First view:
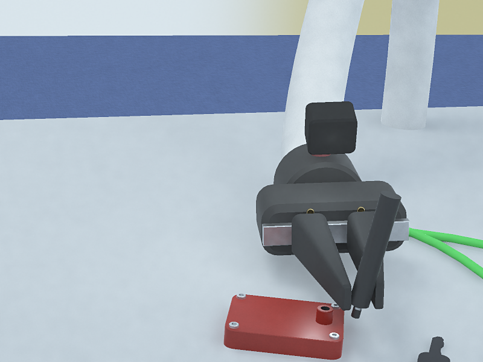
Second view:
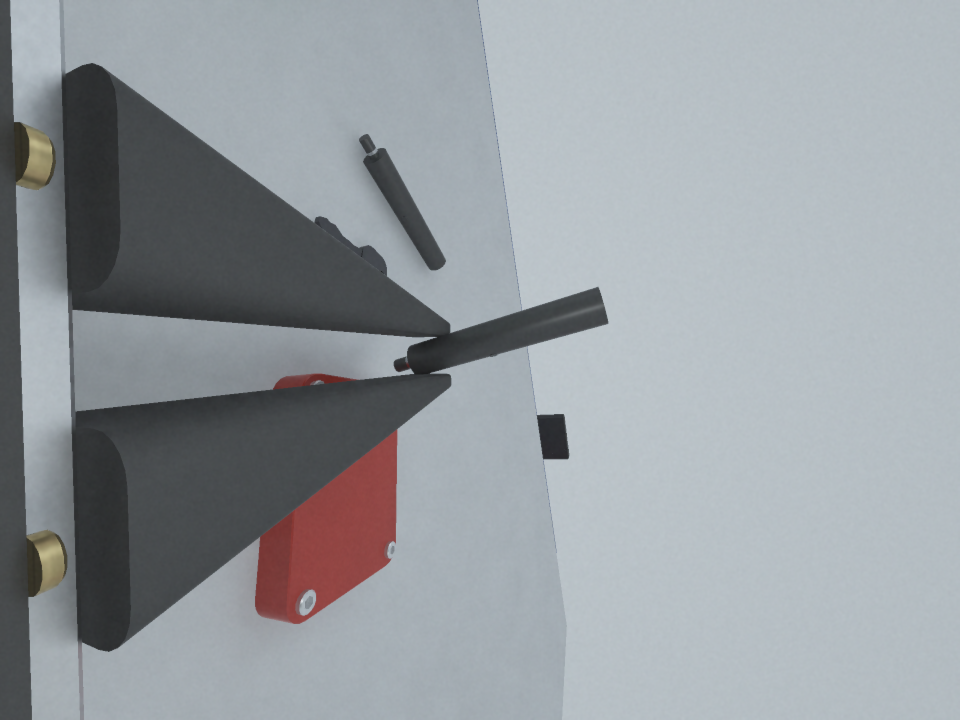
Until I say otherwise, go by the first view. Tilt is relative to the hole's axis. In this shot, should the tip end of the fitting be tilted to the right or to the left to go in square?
It should be tilted to the right.
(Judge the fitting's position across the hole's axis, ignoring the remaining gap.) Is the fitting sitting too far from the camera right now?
No
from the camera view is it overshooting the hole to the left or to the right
to the right
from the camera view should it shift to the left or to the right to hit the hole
to the left
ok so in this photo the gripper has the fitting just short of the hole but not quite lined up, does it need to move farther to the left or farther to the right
farther to the left
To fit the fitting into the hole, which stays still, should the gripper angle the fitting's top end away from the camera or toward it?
Angle the top end 2 degrees toward the camera.
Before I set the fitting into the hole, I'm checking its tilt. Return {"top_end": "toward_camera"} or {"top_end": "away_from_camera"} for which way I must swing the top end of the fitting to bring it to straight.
{"top_end": "toward_camera"}
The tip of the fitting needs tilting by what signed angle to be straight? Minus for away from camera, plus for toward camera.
-2°
